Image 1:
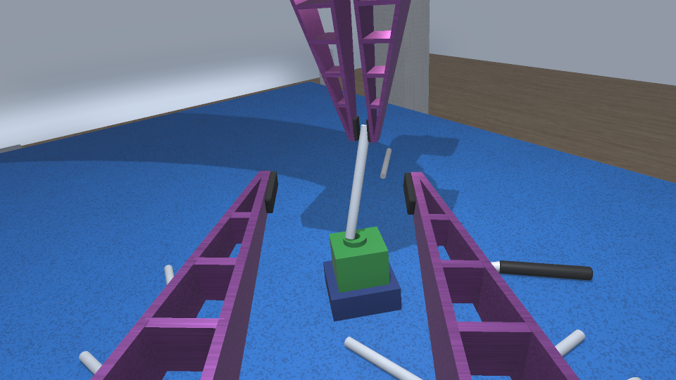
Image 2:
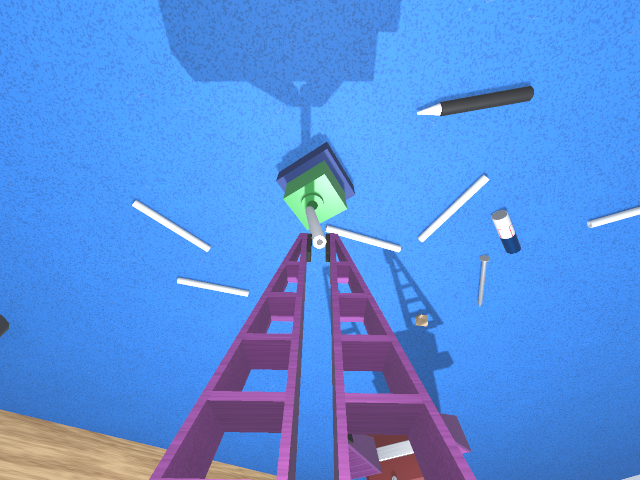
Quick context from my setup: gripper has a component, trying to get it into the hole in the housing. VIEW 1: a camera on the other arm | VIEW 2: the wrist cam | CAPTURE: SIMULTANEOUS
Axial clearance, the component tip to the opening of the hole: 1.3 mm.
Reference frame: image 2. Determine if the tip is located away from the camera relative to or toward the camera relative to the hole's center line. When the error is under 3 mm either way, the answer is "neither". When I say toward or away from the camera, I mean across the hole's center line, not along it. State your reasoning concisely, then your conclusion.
Image 2: tip at (309, 210), hole at (312, 205)
Image 1: tip at (349, 237), hole at (354, 236)
Let g be the gap along the axis, d the offset away from image 2's camera, and s the offset to the right in image 2
s ≈ -1.7 mm
In image 2 it looks 4.4 mm out along the axis: 0.46 g + 0.89 d + 0.01 s = 4.4
In image 1 it looks -0.6 mm out along the axis: 0.84 g - 0.48 d - 0.26 s = -0.6
Solving: g = 1.2 mm, d = 4.3 mm
So: Away
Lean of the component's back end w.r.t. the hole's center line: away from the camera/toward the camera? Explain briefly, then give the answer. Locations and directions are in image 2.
If it were straight, the component would be seen about 29° from end-on
It's seen about 12° from end-on
Its back end leans 29 - 12 = 17° toward the camera, so its tip points away from the camera
So: Toward
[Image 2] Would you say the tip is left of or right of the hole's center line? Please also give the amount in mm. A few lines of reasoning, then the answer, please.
Tip at (309, 210), hole at (312, 205)
Gap along the axis ≈ 1.3 mm
Pushed straight in, it lands at (309, 210)
Its miss has a component of 2.2 px left
Scale that way ≈ 1.26 px/mm
Offset = 2.2 / 1.26 = 1.7 mm
So: 1.7 mm left
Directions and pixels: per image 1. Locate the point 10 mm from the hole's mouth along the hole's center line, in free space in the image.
(353, 225)
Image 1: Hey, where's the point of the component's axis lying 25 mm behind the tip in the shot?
(354, 205)
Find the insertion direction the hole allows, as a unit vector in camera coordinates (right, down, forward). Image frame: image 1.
[0.08, 0.89, 0.45]
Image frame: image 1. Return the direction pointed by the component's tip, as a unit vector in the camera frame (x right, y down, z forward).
[-0.13, 0.96, 0.23]
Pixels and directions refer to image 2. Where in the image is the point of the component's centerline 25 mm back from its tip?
(312, 217)
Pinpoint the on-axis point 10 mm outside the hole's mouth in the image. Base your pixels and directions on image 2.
(312, 211)
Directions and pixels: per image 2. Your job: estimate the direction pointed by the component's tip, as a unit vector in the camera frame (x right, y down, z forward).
[-0.08, -0.31, 0.95]
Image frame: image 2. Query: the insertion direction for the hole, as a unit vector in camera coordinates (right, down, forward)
[0.02, -0.58, 0.82]
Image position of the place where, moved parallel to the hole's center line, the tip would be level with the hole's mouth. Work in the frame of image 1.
(350, 238)
